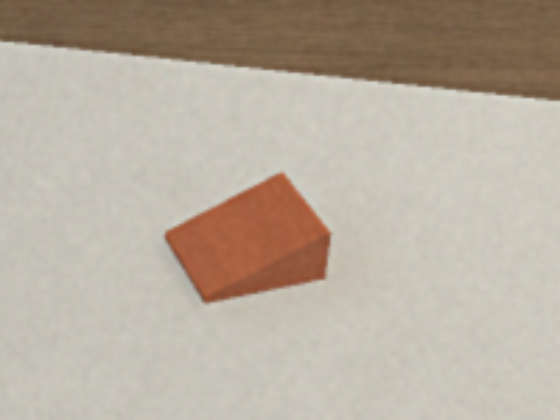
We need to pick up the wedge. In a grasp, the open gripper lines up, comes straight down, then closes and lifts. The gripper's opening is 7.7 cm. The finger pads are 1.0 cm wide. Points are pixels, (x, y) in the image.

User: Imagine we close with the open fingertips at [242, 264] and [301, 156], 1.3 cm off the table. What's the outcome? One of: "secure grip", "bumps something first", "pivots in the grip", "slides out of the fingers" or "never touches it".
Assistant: slides out of the fingers
